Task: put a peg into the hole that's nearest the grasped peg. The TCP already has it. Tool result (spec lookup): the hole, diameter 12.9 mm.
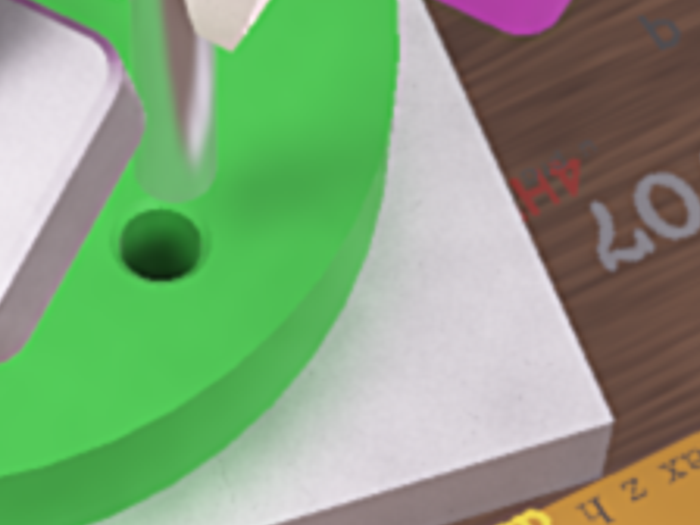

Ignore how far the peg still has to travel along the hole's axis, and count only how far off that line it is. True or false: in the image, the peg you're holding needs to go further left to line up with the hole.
True
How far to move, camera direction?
4 mm toward the camera.
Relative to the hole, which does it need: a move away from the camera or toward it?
toward
